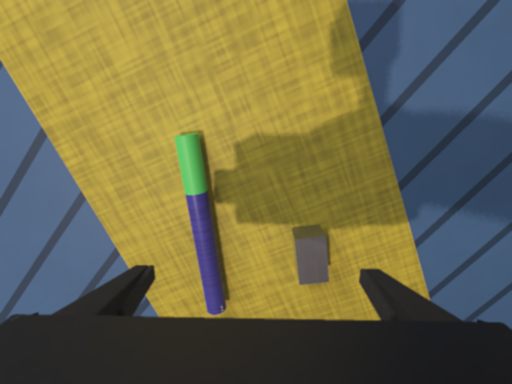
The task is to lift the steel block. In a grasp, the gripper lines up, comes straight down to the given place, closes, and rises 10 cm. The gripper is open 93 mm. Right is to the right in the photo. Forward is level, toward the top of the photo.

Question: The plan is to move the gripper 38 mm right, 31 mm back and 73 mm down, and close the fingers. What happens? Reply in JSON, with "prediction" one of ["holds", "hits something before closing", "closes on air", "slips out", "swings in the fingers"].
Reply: {"prediction": "holds"}

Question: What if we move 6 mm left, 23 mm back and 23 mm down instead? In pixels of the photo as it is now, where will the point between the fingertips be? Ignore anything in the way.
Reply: (247, 285)

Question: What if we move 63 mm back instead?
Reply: (256, 379)
